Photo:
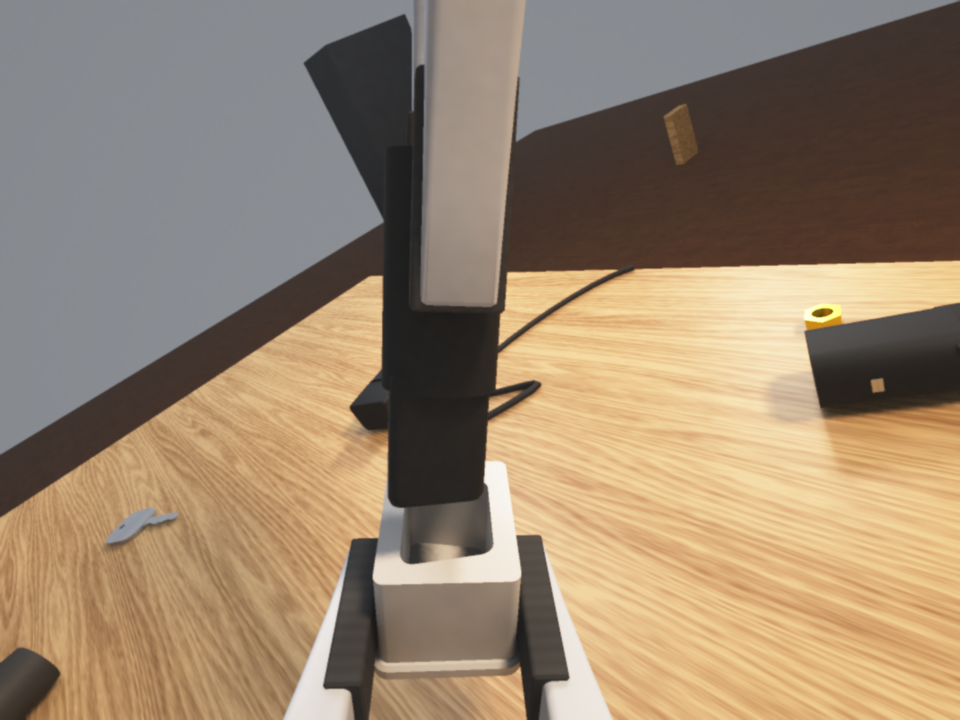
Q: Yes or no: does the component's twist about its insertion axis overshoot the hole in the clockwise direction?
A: No

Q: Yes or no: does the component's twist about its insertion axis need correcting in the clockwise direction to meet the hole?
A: Yes

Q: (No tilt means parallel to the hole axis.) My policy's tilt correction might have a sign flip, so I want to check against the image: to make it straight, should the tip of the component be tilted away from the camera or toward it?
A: The tip should be tilted away from the camera.

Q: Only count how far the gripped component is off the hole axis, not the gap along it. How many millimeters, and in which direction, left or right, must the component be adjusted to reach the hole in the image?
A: 3.0 mm, right

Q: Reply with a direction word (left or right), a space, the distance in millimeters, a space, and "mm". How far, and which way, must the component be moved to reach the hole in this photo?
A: right 3.0 mm

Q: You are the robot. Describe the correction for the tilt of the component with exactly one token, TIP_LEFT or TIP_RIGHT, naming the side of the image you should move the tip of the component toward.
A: TIP_RIGHT
